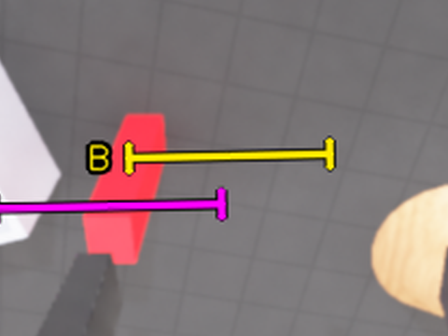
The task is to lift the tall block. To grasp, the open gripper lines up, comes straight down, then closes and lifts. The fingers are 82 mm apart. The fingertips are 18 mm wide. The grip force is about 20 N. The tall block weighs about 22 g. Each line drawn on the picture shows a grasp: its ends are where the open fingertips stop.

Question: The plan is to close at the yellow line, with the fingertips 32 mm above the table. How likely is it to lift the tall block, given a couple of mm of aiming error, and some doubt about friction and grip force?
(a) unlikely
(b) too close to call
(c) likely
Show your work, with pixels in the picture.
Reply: Open fingertips: (128, 158) and (329, 154)
Way in: a finger hits the tall block at (107, 242).
Answer: a
